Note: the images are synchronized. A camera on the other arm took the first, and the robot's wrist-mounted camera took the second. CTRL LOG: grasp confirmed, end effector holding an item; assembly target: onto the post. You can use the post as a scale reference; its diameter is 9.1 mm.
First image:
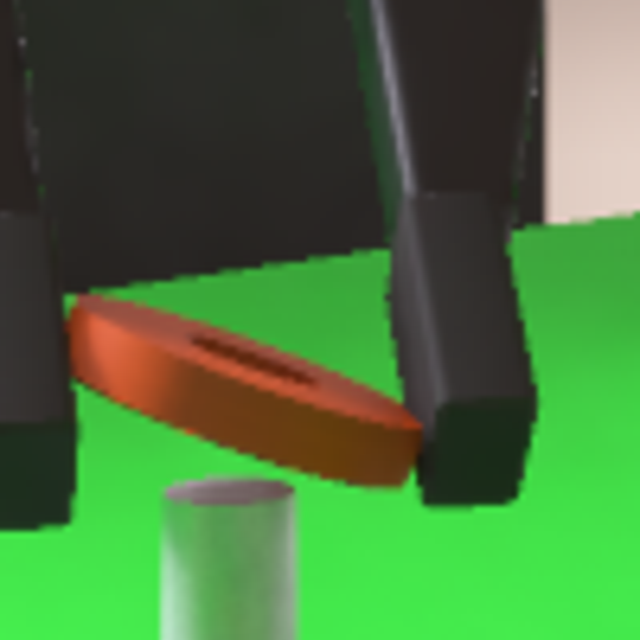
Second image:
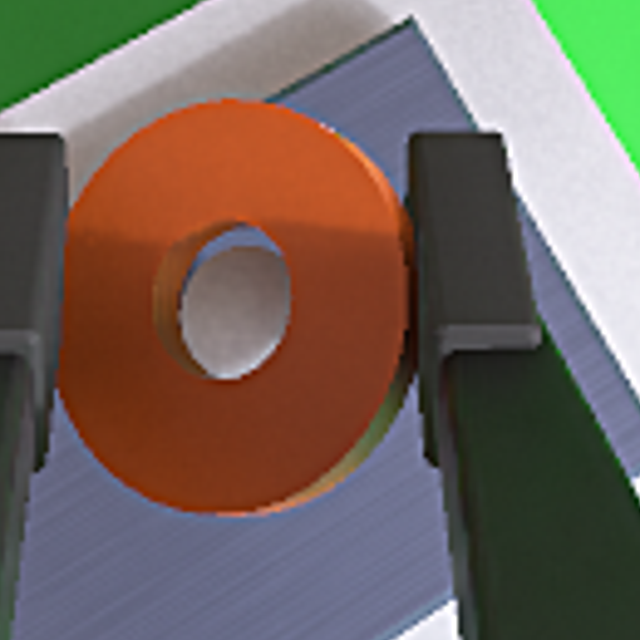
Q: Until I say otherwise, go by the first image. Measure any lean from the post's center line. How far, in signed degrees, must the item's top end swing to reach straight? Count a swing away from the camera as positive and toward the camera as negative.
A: -3°
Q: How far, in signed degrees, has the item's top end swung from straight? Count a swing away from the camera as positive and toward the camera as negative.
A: +3°
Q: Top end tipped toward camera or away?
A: away
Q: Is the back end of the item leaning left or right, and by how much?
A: Right, 21°
